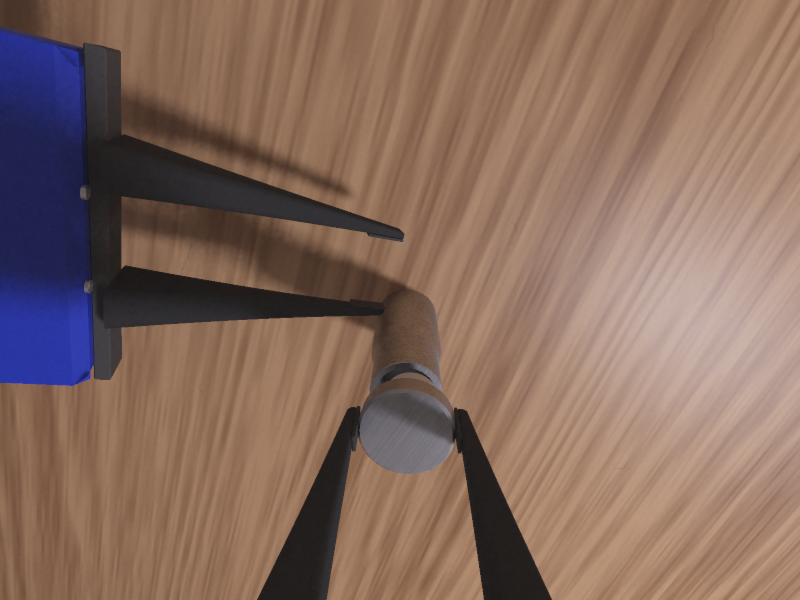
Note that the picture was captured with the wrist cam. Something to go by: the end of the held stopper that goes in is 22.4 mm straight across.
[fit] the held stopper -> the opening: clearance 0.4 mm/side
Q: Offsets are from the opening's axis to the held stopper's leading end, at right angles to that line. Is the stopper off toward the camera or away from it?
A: toward
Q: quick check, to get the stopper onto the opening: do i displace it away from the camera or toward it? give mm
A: away from the camera, 4 mm
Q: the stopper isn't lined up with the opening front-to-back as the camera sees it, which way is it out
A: forward, toward the camera
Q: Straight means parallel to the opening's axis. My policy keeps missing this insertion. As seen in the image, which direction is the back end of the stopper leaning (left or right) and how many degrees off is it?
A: Left, 4.2 degrees
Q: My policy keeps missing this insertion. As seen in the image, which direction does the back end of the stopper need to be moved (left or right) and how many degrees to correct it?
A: Right, 4.2 degrees
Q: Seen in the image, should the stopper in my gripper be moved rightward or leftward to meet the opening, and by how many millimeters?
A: Leftward, 2 mm
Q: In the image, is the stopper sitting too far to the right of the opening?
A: Yes
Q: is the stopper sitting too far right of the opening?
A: yes
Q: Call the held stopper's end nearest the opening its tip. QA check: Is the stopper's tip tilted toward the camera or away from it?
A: The tip is tilted 4.5° away from the camera.
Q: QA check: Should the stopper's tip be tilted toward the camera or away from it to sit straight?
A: The tip should be tilted 4.5° toward the camera.
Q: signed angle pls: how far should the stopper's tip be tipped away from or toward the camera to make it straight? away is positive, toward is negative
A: -4.5°
